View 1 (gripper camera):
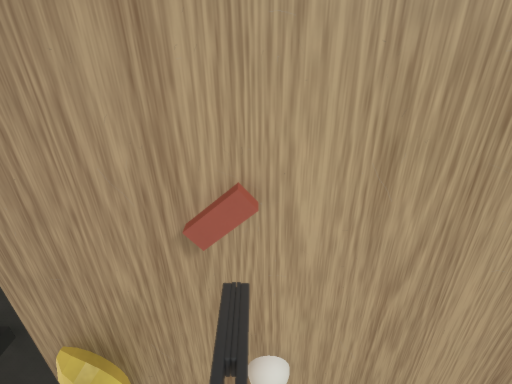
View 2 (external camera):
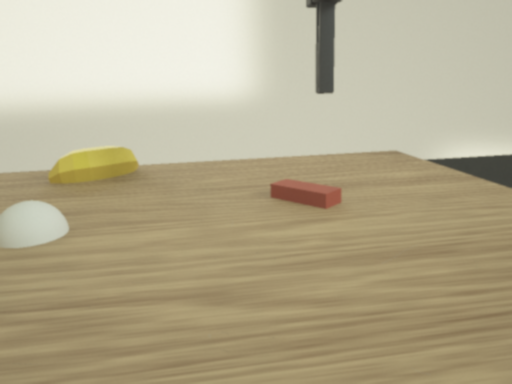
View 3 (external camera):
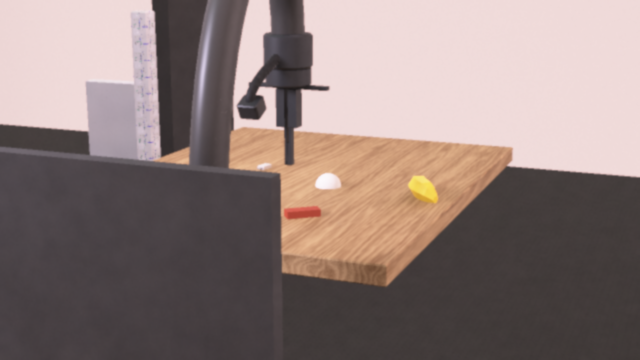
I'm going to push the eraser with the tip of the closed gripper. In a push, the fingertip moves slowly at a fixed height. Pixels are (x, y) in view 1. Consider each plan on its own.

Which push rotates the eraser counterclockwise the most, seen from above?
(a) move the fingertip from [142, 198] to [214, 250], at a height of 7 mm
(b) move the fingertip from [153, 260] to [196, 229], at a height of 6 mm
(a)

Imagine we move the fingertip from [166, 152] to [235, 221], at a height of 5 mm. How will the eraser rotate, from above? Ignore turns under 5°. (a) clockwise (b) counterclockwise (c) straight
a

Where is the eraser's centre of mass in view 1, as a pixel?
[220, 217]

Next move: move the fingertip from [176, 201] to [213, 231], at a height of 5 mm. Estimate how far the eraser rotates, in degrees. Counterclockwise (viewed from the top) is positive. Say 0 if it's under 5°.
39

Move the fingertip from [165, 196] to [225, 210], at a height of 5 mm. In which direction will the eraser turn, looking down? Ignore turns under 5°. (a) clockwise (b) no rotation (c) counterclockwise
a

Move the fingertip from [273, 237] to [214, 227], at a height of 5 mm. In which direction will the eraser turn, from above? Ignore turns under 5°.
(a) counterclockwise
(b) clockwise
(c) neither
b
